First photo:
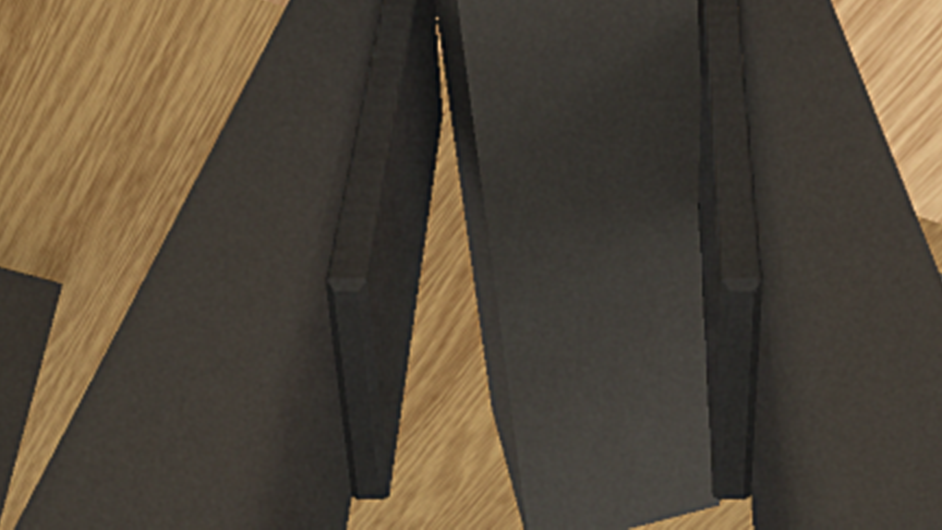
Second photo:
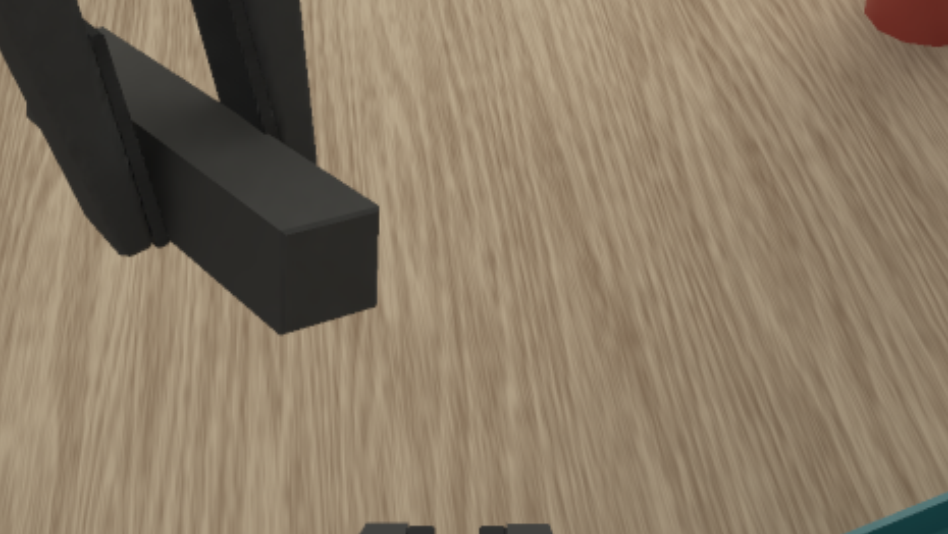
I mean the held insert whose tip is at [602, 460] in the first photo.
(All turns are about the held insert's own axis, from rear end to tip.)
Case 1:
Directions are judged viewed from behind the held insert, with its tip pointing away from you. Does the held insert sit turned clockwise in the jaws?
no

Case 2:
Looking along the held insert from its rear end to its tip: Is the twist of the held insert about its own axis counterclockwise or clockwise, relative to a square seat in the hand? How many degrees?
counterclockwise, 15 deg

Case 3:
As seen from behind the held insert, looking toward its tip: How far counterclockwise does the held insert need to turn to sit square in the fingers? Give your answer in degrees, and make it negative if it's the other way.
-15
